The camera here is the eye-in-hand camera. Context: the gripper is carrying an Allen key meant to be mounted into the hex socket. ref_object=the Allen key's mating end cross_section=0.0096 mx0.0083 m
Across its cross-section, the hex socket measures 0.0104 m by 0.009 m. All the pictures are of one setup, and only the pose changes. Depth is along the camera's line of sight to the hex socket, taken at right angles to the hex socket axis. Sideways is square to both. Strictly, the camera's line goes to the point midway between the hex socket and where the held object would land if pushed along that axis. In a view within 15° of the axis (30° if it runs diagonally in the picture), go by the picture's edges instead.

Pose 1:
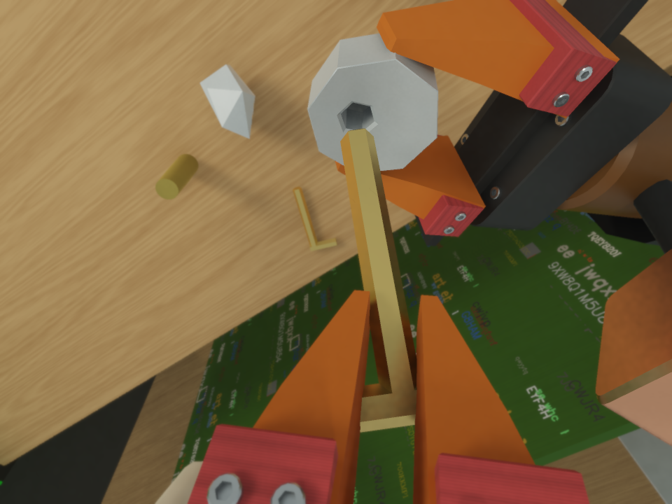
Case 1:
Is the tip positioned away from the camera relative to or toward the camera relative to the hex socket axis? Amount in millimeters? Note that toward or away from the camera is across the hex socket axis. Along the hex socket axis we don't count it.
Toward, 0.1 mm
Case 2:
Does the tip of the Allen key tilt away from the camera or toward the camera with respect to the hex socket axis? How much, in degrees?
Toward, 18°
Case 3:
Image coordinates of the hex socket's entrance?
(357, 119)
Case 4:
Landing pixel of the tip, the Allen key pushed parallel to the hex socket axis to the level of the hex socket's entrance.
(357, 119)

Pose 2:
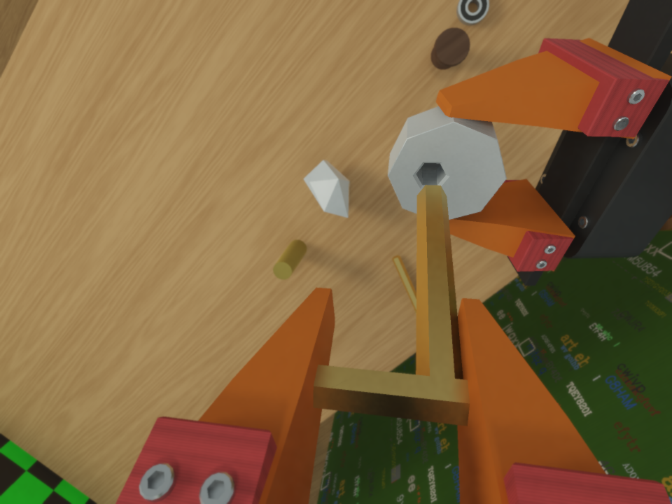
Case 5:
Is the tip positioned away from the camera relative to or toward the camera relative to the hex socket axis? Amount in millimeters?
0.0 mm
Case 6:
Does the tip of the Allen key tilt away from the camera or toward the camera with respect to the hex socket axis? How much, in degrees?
0°
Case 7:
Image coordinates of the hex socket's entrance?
(431, 176)
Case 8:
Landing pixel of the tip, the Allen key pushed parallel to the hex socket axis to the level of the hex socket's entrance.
(431, 176)

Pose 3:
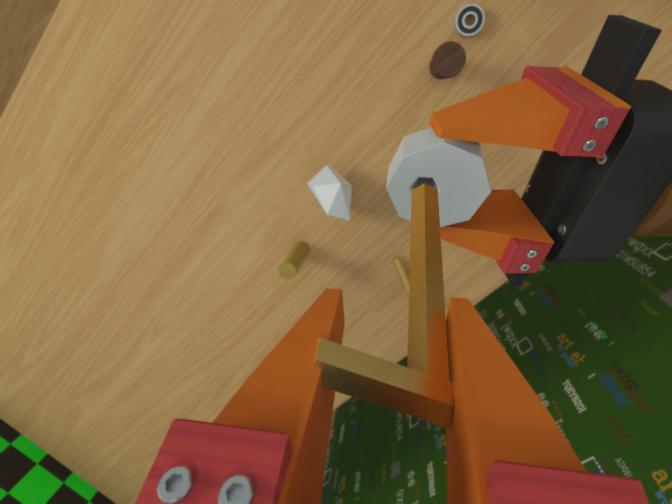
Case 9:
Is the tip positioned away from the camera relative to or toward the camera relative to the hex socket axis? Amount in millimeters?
Toward, 13.2 mm
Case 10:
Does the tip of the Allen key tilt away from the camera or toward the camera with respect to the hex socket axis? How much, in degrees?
0°
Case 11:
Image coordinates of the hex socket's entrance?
(424, 188)
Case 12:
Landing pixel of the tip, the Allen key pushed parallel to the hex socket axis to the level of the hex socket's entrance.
(424, 158)

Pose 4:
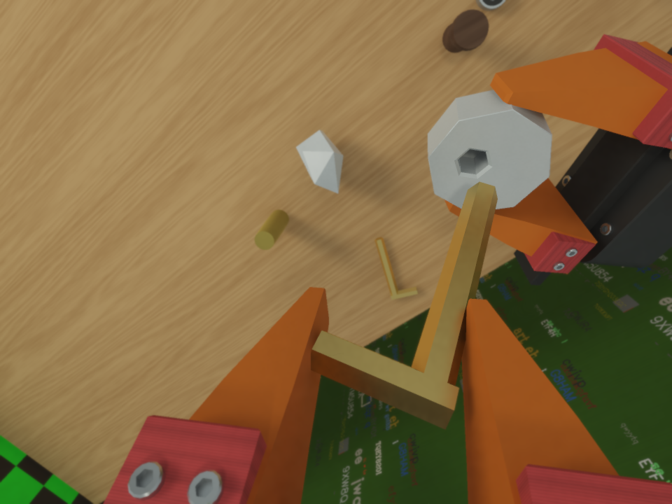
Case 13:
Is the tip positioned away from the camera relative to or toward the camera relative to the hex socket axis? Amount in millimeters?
Away, 3.7 mm
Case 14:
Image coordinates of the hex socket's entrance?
(473, 163)
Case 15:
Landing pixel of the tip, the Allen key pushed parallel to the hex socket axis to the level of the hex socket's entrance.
(479, 171)

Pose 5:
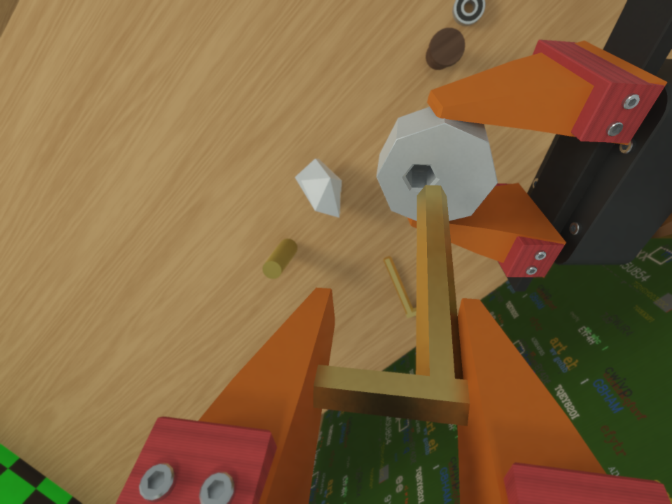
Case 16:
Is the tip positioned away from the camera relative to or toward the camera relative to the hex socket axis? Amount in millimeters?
Away, 2.1 mm
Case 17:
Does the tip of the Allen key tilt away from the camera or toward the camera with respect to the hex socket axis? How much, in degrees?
0°
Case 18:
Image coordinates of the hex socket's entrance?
(420, 178)
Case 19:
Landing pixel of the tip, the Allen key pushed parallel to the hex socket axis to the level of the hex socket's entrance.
(431, 182)

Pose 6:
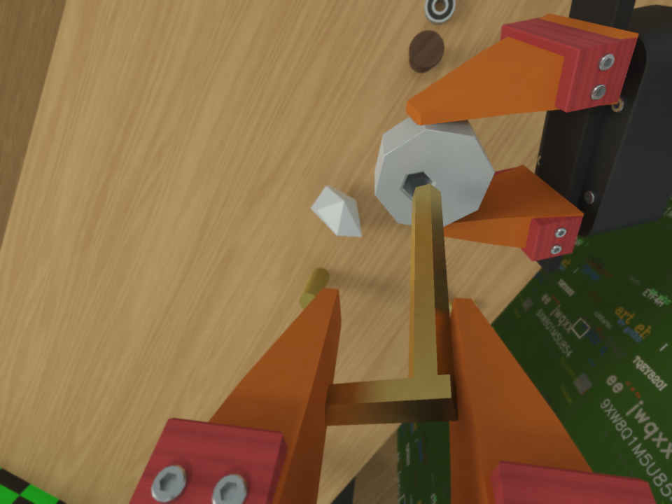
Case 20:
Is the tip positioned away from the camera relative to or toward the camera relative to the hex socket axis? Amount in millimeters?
Toward, 0.3 mm
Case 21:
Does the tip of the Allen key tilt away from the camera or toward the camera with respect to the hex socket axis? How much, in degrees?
0°
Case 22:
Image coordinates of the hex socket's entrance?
(417, 186)
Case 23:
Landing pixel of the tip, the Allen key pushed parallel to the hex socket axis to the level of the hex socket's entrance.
(424, 183)

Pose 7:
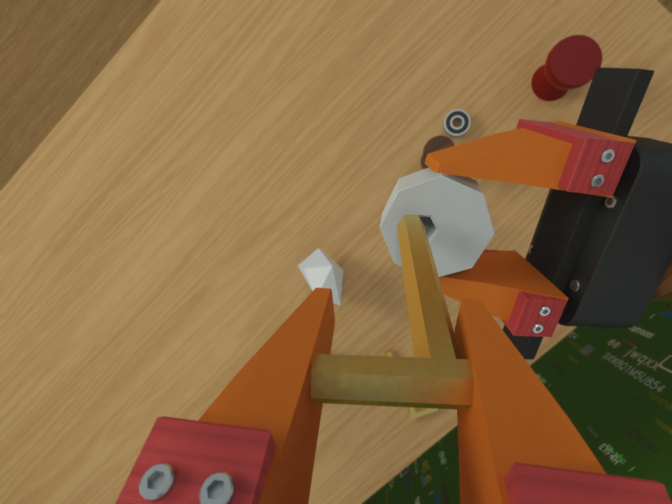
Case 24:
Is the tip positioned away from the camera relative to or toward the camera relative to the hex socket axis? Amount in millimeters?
Toward, 3.6 mm
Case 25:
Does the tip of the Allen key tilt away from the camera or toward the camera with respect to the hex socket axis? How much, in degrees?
Toward, 3°
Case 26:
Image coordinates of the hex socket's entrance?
(421, 229)
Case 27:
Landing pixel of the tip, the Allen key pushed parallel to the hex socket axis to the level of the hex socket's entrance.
(410, 220)

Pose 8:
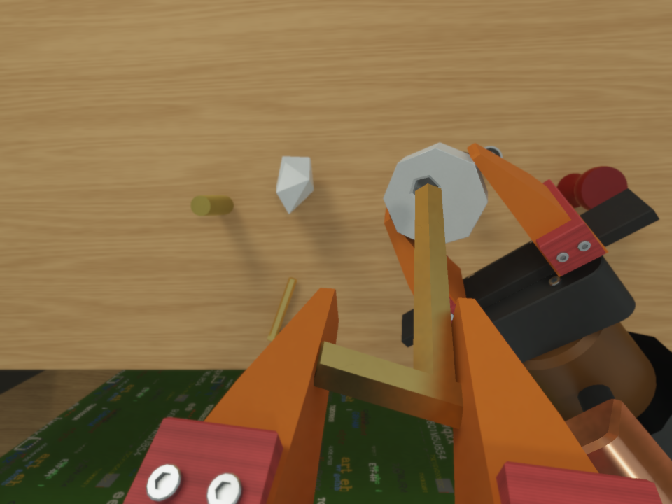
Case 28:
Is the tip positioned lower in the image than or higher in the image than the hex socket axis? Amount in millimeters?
Higher, 4.8 mm
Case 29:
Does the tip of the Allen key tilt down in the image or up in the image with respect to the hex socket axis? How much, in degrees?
Up, 20°
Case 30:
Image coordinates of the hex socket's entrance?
(424, 190)
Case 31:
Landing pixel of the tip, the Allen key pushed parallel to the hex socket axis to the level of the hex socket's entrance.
(437, 179)
